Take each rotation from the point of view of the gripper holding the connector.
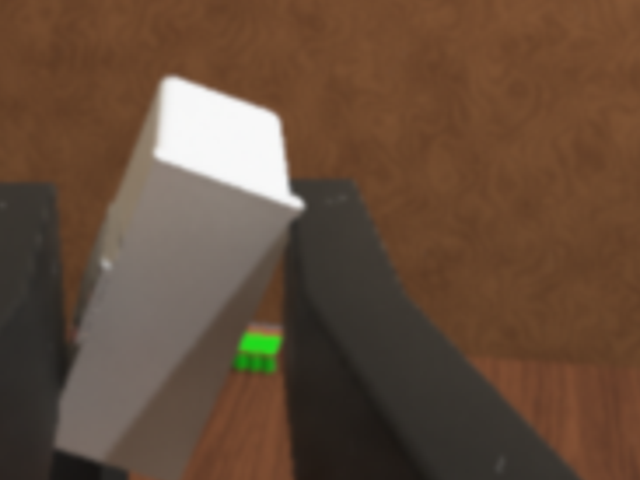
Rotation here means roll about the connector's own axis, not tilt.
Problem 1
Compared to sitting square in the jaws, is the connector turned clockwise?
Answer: yes
